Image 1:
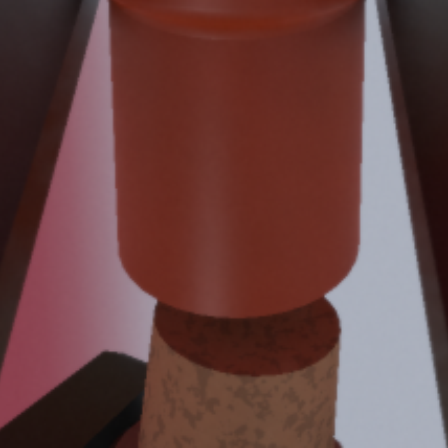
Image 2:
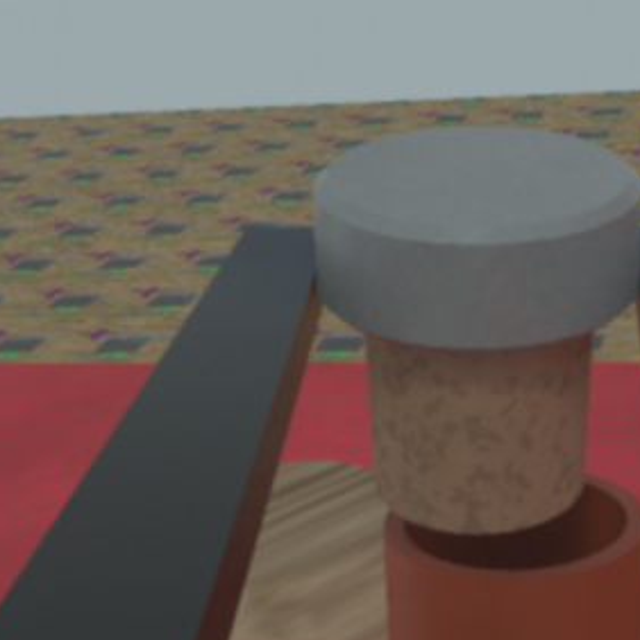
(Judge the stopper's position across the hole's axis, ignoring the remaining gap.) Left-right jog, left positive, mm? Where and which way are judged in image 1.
0.8 mm
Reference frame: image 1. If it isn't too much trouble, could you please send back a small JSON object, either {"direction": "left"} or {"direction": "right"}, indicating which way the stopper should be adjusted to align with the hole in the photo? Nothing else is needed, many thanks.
{"direction": "left"}
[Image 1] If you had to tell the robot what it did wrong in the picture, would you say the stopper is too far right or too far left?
I'd say it's too far right.
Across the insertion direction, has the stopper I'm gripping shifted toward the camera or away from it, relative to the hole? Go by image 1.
It has shifted toward the camera.
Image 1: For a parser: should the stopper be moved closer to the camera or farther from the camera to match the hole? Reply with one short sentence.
It should be moved farther from the camera.
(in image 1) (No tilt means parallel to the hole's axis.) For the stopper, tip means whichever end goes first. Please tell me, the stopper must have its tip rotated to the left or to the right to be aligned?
To the left.
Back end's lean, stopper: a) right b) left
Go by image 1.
b
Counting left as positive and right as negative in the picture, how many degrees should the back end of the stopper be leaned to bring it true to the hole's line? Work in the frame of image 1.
-4.8°
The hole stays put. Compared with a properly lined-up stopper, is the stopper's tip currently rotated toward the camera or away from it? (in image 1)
The tip is rotated 5.2° away from the camera.
